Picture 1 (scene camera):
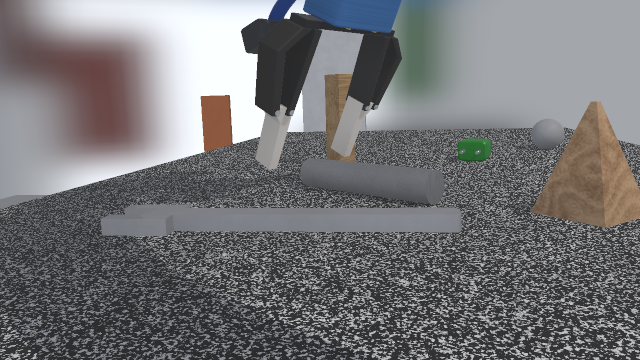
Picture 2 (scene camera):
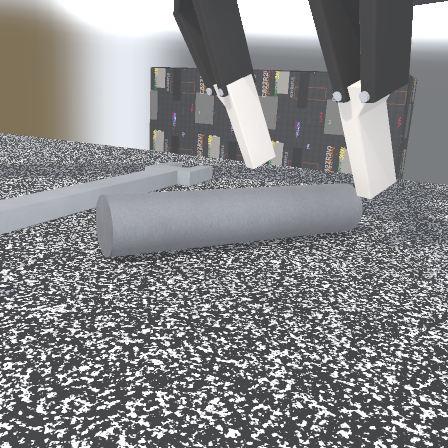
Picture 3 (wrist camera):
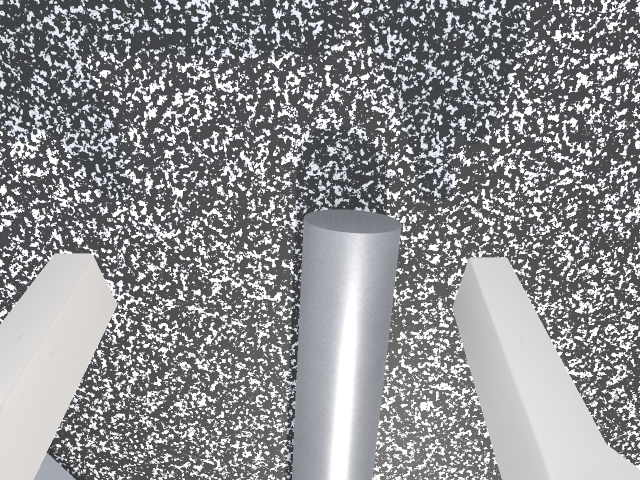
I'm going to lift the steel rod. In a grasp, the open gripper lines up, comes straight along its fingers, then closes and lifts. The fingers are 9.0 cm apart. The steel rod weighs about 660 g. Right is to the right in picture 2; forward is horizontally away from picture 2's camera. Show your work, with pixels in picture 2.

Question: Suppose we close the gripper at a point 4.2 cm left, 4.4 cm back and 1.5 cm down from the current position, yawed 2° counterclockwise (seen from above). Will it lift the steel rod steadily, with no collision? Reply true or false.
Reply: Open fingertips: (195, 193) and (299, 232)
Their height above the table: 1.7 cm
Way in: clear.
The fingers overlap it by 1.7 cm from their tips.
Width at the pads: 2.7 cm
Once gripped, the pads press on it about 5° from head-on.
Weight: about 660 g
Center of mass: (241, 215)
The pads can hold that.
Answer: true
